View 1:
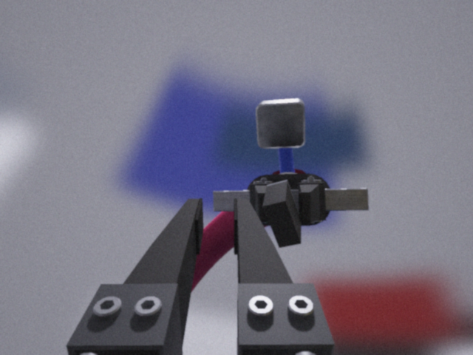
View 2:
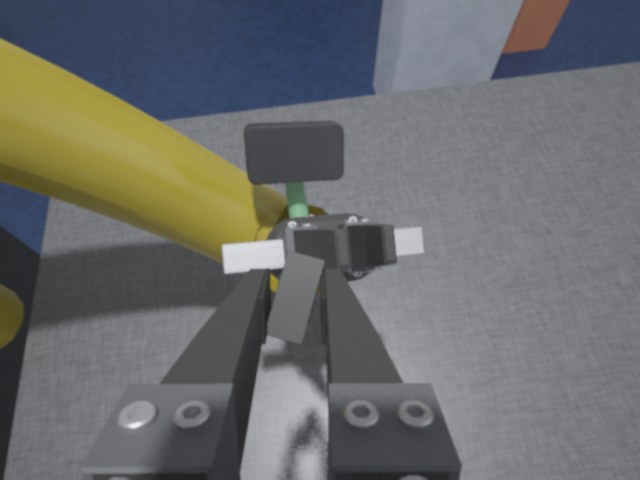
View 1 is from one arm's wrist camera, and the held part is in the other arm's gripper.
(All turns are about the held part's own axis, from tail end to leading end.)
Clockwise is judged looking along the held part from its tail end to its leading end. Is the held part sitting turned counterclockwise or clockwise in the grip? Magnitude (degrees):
clockwise, 16°
